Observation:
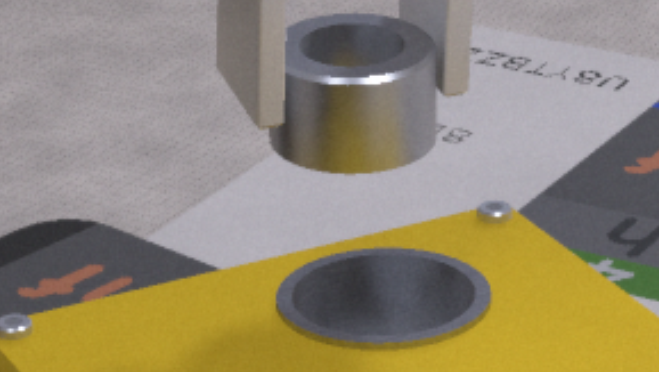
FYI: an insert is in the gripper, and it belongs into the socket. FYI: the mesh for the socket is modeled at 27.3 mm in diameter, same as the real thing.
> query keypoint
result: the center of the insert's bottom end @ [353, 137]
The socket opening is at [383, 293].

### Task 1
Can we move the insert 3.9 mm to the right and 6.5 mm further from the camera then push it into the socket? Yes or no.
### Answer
No. That move goes the wrong way. Swing the insert's top 2° further from the camera, pivoting on its lower end. Move the insert 3.9 mm to the right and 6.5 mm nearer to the camera. Then push it straight in.
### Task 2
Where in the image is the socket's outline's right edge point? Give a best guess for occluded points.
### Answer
[475, 291]
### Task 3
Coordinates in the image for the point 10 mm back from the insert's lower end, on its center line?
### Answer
[352, 75]
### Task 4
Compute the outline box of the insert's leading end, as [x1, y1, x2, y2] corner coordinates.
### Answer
[269, 101, 436, 173]
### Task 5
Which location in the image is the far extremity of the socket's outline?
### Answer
[382, 254]
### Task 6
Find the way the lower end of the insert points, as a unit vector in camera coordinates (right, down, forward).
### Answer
[0.01, 0.90, 0.43]
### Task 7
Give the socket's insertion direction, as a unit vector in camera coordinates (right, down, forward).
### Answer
[0.02, 0.92, 0.39]
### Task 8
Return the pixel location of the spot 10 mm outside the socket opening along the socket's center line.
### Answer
[382, 232]
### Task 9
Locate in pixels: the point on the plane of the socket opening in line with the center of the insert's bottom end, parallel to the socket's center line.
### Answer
[357, 275]
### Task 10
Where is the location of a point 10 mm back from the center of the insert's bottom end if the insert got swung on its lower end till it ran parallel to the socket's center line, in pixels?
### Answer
[351, 74]
